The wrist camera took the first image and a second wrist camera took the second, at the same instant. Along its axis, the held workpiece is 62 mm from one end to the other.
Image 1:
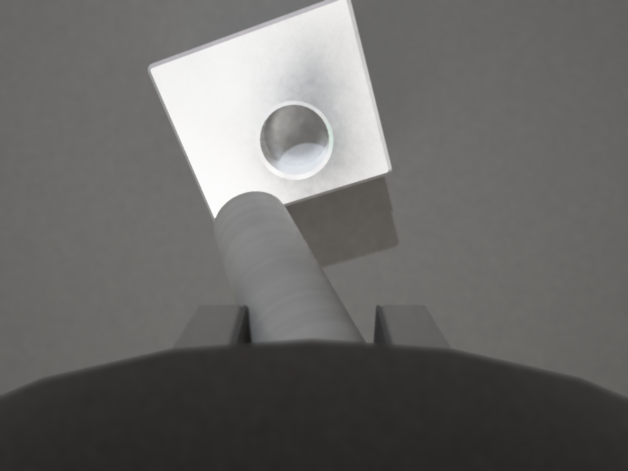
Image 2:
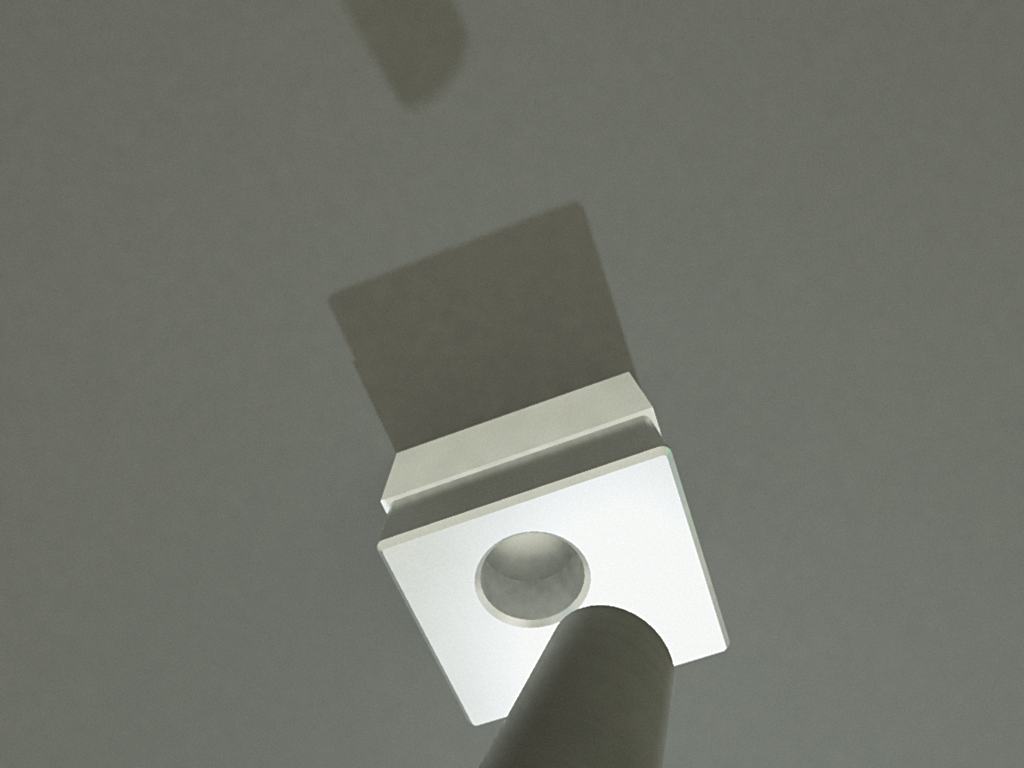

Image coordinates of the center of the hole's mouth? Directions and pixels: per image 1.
(294, 141)

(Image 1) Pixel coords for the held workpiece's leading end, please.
(251, 224)

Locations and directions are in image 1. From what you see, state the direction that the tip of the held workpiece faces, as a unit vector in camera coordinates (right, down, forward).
[-0.35, -0.56, 0.75]

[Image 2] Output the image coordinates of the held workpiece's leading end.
(609, 665)

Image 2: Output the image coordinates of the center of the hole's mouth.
(532, 581)

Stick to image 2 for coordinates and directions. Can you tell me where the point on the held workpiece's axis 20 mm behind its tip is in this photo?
(584, 741)

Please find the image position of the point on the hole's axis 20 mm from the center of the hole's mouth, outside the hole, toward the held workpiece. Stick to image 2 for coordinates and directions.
(538, 638)

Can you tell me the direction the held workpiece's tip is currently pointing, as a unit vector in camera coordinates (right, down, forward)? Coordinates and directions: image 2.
[0.34, -0.10, 0.94]

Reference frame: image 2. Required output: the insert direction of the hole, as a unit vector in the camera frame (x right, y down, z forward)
[-0.03, -0.34, 0.94]

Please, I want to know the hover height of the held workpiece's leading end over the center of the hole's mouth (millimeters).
45.5 mm

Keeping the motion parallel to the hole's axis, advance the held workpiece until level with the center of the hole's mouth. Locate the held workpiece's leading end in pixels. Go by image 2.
(576, 522)

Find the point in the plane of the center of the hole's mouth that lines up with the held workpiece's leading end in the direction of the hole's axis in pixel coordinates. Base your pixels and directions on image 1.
(267, 184)

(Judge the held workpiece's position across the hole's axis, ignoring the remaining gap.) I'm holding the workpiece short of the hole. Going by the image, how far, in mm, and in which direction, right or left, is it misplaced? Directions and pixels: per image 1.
11.2 mm, left

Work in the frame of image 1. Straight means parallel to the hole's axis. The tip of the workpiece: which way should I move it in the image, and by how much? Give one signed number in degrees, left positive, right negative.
-21°

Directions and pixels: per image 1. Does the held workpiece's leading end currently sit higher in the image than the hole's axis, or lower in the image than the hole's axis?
Lower

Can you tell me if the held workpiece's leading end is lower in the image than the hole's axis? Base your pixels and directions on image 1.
Yes

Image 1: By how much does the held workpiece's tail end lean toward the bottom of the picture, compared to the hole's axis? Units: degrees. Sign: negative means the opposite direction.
14

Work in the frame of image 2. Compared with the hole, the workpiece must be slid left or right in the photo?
Left

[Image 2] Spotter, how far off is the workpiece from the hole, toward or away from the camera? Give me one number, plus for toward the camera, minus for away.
+15.4 mm

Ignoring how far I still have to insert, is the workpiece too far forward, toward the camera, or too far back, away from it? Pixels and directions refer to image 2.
It's too far forward.
